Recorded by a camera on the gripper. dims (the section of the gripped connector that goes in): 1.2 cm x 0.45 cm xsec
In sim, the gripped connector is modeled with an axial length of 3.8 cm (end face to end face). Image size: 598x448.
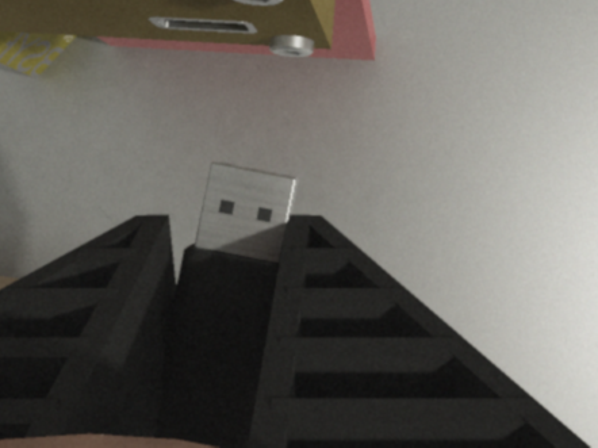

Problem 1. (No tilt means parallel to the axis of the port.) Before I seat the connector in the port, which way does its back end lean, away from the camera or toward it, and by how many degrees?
Away from the camera, by 6 degrees.

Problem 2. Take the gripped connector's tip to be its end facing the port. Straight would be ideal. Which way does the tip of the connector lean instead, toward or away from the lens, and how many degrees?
Toward the lens, 6°

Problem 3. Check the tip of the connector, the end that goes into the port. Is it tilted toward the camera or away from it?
Toward the camera

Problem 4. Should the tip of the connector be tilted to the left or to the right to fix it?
The tip should be tilted to the left.

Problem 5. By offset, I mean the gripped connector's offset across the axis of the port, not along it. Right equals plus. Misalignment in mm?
8.9 mm

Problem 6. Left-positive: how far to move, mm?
8.9 mm

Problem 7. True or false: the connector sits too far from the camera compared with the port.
False

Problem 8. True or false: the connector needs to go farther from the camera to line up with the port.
True

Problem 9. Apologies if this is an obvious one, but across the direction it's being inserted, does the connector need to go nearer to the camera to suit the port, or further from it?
further
